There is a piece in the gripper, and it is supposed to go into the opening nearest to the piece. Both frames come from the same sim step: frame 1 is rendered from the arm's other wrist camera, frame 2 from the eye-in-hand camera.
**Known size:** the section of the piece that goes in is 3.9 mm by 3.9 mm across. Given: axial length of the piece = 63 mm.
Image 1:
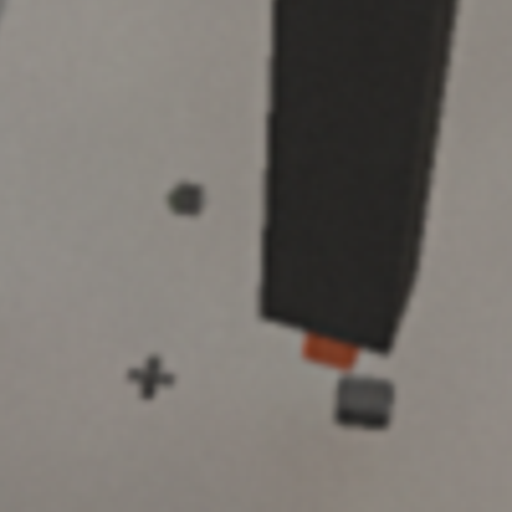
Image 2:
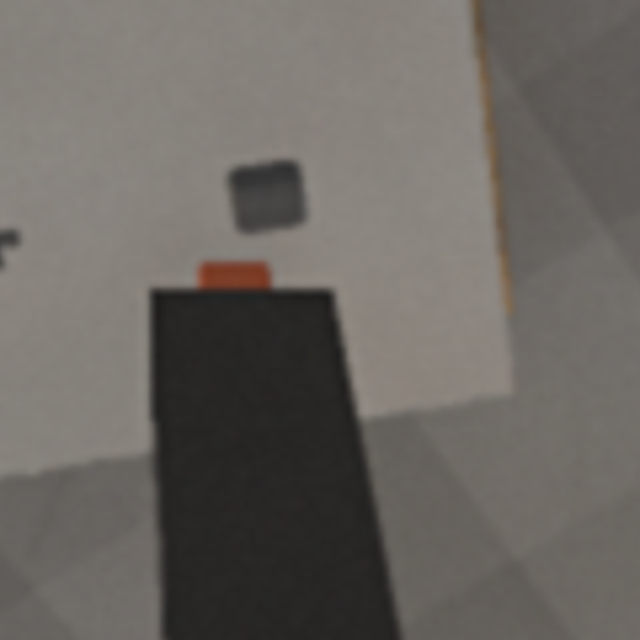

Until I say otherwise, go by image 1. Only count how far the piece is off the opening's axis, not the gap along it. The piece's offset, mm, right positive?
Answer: -2.5 mm
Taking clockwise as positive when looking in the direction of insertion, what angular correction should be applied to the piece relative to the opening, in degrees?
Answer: -11°
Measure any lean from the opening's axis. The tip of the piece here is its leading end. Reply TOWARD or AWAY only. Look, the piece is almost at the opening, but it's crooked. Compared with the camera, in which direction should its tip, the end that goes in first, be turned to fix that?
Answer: AWAY
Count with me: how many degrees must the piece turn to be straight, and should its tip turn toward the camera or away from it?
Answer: 2 degrees, away from the camera.
